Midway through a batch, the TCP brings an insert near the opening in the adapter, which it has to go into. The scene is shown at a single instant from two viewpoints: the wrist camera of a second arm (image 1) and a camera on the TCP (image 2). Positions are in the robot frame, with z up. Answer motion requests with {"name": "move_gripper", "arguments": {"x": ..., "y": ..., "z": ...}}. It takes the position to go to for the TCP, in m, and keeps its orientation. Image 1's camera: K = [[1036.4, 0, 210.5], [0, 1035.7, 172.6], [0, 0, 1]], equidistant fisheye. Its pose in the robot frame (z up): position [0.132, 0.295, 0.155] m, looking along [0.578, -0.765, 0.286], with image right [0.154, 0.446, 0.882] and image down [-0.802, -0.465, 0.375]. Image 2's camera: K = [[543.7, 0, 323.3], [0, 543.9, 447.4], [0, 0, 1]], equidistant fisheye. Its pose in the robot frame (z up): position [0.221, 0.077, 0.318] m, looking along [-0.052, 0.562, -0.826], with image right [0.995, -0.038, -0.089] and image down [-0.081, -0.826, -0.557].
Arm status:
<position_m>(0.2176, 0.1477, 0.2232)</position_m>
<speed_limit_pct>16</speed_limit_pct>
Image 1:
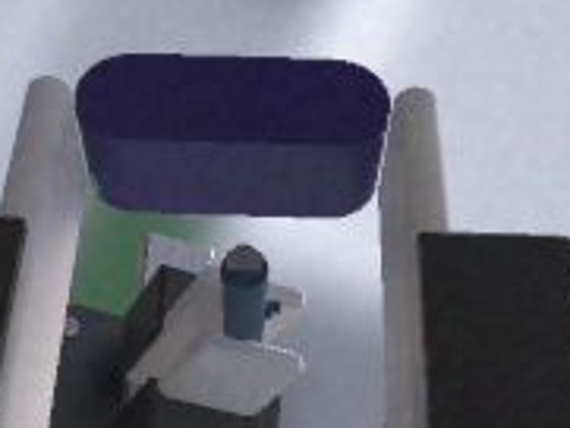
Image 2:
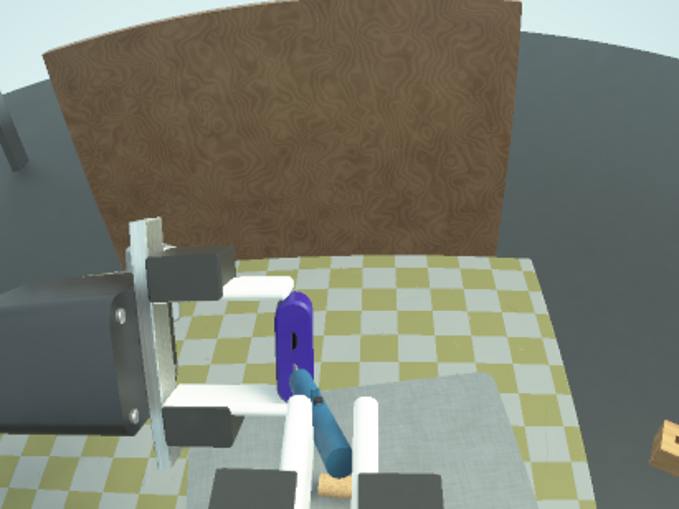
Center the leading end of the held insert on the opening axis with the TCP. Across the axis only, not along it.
{"name": "move_gripper", "arguments": {"x": 0.2177, "y": 0.1492, "z": 0.2260}}
